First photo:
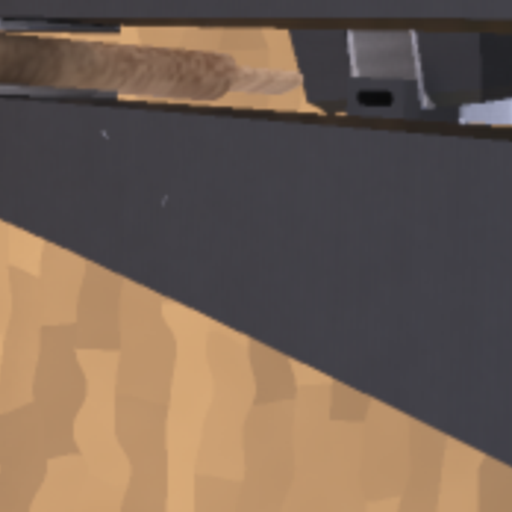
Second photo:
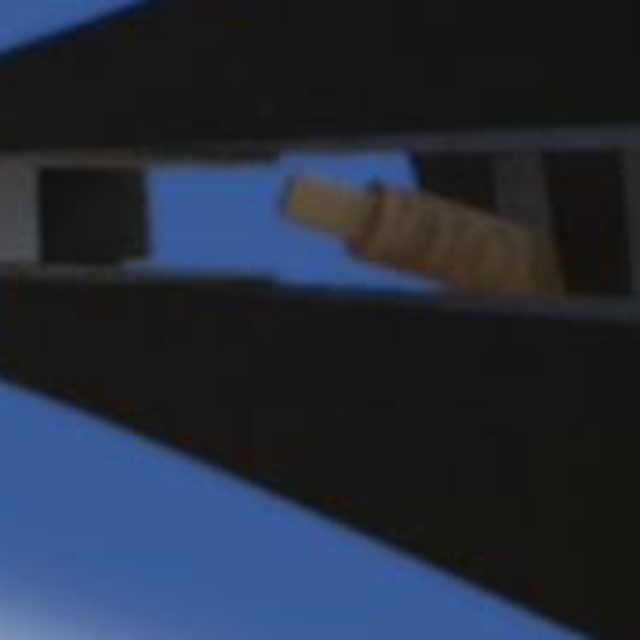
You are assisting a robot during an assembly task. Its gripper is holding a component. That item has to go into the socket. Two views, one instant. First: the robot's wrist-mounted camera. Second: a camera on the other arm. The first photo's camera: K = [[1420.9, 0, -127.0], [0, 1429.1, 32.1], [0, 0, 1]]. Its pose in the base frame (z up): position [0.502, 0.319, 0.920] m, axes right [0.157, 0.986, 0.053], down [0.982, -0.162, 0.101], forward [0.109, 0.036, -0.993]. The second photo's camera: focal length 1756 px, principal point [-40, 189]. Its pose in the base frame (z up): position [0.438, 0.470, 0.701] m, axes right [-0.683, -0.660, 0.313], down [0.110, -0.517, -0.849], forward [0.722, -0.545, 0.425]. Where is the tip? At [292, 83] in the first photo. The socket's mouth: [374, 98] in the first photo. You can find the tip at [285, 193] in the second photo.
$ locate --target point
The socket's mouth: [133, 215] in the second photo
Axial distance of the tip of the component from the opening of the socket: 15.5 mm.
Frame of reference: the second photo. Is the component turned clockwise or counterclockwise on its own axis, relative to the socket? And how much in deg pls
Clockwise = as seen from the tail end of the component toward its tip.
Counterclockwise, 20 degrees

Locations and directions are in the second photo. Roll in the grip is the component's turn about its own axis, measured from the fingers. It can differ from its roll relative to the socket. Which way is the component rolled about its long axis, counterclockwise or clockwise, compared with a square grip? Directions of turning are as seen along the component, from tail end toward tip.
Counterclockwise

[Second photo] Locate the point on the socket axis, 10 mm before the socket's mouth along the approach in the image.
[228, 215]

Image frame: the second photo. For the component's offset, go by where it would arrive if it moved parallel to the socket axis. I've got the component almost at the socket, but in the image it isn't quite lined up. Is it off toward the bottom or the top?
top

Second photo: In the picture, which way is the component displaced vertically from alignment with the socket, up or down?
Up

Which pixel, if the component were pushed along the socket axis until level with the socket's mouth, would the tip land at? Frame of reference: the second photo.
[140, 192]

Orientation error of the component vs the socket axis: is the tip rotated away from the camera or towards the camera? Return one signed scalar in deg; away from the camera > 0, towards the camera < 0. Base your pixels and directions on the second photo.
3

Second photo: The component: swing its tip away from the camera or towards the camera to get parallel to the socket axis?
Towards

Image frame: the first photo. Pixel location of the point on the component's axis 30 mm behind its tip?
[28, 61]

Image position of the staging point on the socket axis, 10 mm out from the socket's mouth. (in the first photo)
[313, 95]

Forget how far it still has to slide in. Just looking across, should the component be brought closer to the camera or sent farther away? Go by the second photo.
farther away

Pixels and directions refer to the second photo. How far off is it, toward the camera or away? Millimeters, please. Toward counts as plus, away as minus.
+0.9 mm

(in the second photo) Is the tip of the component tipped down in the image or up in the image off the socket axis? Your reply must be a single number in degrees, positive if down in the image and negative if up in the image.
-15

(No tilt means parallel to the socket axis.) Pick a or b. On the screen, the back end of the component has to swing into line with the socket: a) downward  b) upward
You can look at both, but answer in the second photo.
b

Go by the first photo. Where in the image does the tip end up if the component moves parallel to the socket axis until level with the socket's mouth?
[388, 88]

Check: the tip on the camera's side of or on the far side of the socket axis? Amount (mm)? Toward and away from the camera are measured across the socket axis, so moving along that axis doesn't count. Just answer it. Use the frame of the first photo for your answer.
Camera's side, 1.8 mm
